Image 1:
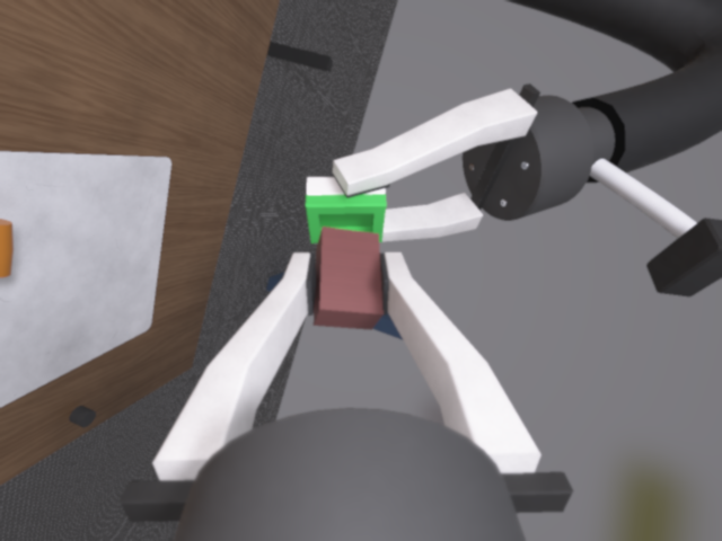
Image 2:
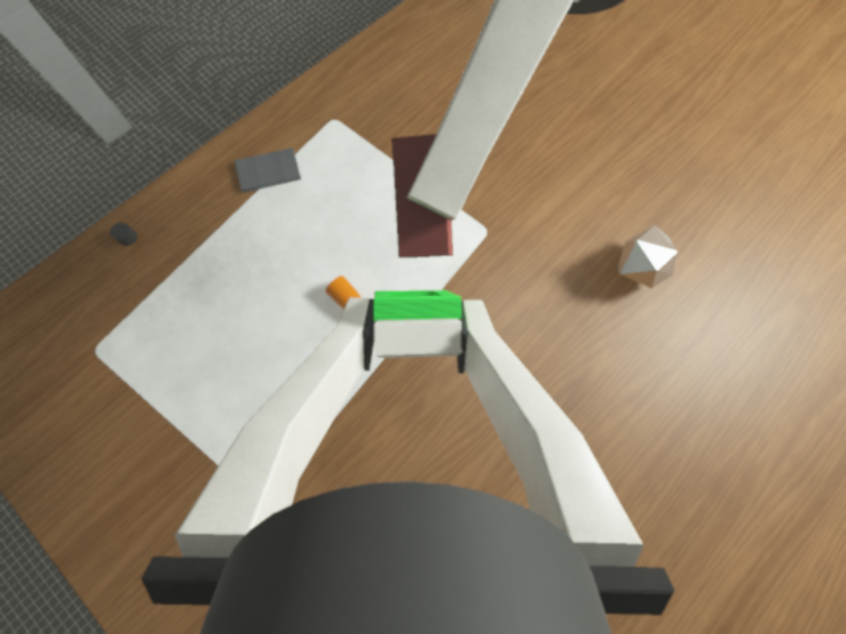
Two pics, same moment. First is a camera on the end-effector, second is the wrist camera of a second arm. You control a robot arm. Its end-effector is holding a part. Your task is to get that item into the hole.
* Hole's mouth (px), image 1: [346, 225]
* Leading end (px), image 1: [346, 240]
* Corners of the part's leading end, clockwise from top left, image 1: [322, 226], [378, 233], [368, 253], [316, 247]
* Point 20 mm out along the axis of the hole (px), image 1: [347, 253]
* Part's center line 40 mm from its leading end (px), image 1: [347, 306]
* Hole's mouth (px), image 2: [413, 293]
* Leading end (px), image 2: [427, 257]
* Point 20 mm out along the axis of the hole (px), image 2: [412, 247]
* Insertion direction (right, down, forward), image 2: [0.01, 0.99, 0.11]
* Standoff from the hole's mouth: 15.8 mm
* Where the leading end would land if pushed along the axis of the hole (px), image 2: [428, 293]
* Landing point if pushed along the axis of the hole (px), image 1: [346, 218]
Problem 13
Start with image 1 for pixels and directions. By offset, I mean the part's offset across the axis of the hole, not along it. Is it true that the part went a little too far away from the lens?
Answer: No
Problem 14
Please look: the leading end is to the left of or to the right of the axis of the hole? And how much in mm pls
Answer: 0.0 mm
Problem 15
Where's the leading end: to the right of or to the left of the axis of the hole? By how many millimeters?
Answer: 0.0 mm
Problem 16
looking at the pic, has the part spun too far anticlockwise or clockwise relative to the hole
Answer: clockwise
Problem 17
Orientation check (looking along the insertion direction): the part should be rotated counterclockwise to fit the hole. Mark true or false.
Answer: True
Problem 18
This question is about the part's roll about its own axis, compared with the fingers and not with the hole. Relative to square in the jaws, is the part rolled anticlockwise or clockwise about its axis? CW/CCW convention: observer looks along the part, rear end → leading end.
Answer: Clockwise
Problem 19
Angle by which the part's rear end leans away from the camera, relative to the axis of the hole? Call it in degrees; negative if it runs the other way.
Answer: 2
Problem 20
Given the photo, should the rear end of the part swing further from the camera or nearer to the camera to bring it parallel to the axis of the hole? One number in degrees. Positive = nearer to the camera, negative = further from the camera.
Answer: 2
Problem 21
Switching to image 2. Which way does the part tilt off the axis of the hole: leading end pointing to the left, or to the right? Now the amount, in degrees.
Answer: Right, 2°
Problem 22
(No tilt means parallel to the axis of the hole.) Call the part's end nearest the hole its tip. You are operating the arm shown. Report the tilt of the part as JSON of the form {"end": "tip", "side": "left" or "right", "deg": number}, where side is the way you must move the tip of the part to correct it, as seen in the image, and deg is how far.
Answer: {"end": "tip", "side": "left", "deg": 2}
